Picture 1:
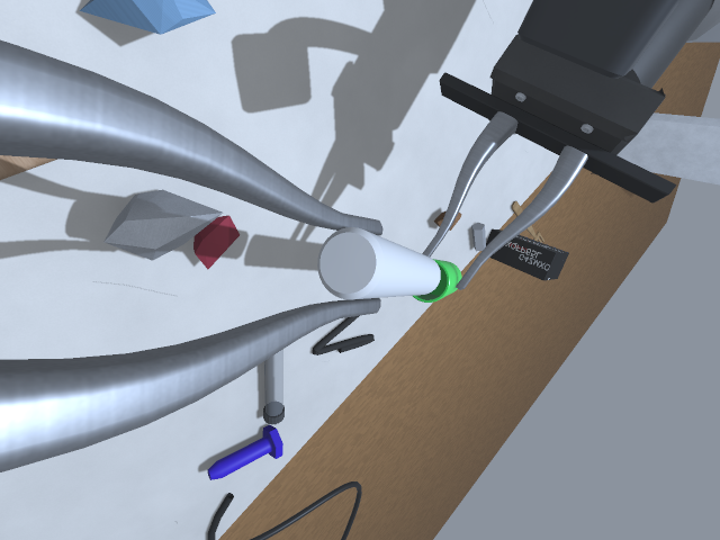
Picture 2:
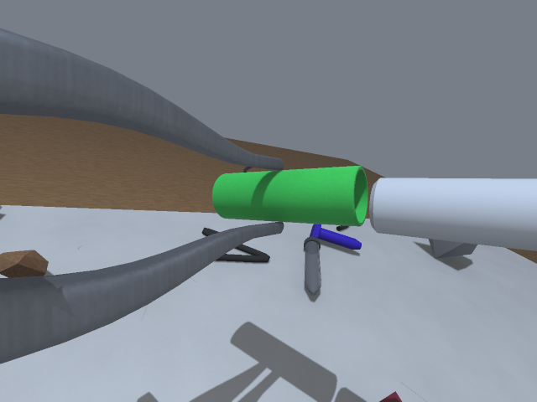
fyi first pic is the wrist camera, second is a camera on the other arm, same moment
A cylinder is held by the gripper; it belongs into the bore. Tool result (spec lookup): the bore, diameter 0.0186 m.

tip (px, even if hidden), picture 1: (421, 275)
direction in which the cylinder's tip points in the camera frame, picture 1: [0.38, 0.07, 0.92]
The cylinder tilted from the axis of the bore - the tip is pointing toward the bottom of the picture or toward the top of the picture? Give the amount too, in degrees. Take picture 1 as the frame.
down, 3°
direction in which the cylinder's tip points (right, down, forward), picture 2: [-0.82, -0.05, 0.56]
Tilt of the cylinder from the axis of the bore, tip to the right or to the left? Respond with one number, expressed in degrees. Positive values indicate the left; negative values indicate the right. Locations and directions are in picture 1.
-1
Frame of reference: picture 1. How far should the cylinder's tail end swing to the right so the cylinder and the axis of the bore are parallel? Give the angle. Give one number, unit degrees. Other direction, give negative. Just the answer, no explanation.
1
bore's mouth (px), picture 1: (427, 280)
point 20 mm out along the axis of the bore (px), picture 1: (418, 281)
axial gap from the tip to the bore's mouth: 4.6 mm
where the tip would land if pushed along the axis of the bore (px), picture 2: (360, 204)
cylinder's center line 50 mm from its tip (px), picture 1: (389, 269)
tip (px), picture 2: (375, 205)
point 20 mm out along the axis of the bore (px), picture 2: (429, 196)
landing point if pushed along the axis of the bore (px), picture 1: (423, 275)
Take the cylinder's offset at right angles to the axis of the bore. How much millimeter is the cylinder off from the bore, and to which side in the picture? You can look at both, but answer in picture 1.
1.9 mm to the left
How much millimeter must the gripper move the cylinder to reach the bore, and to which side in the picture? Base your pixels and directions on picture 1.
1.9 mm to the right
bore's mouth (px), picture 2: (361, 196)
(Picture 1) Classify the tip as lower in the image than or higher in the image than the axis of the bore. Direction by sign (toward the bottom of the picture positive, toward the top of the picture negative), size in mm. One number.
-2.6
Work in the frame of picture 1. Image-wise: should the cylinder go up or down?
Down
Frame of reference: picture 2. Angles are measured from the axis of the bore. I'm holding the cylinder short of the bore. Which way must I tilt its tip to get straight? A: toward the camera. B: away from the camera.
A
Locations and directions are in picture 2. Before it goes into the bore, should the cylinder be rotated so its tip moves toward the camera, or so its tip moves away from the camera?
It should be rotated so its tip moves toward the camera.
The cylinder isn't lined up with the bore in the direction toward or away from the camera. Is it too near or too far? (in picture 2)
Too near
